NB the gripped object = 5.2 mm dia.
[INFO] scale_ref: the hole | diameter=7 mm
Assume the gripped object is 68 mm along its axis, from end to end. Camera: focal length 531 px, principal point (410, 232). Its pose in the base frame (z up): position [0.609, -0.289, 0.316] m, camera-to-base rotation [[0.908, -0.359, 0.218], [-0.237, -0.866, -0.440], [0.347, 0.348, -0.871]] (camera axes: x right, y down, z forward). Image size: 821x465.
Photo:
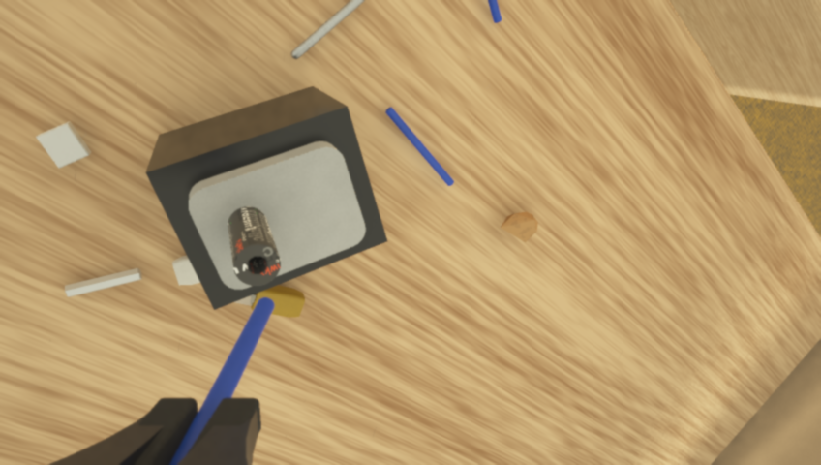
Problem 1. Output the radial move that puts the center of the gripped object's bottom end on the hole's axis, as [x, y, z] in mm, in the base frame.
[0.1, 0.8, 0.0]
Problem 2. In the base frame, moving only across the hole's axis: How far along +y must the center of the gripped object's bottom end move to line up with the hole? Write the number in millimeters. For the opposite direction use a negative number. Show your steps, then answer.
Move right ≈ 0.0 mm, along [0.99, -0.15, 0.00]
Move to the far side ≈ -0.8 mm, along [-0.15, -0.99, 0.00]
y: 0.0 × -0.15 + -0.8 × -0.99 = 0.8 mm
Answer: +0.8
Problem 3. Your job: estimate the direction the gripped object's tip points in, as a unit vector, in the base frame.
[0.34, -0.09, -0.94]
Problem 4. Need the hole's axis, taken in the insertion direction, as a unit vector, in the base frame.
[0.00, 0.00, -1.00]
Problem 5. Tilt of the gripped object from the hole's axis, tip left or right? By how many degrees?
right, 20°
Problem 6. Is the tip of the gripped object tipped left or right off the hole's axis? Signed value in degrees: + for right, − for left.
+20
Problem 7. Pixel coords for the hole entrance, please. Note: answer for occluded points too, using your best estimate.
(257, 265)
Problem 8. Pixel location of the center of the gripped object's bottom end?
(266, 303)
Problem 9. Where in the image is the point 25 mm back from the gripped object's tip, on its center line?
(242, 350)
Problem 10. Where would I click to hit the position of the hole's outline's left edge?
(247, 268)
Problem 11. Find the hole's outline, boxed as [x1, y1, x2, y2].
[247, 256, 267, 274]
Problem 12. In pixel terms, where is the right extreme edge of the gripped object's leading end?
(272, 303)
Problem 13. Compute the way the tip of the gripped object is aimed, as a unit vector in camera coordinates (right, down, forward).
[0.00, -0.37, 0.93]
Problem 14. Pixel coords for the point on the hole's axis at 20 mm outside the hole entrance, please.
(263, 290)
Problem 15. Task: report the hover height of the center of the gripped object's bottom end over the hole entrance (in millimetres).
27.5 mm
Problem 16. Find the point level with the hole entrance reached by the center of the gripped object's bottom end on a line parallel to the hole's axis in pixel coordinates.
(258, 267)
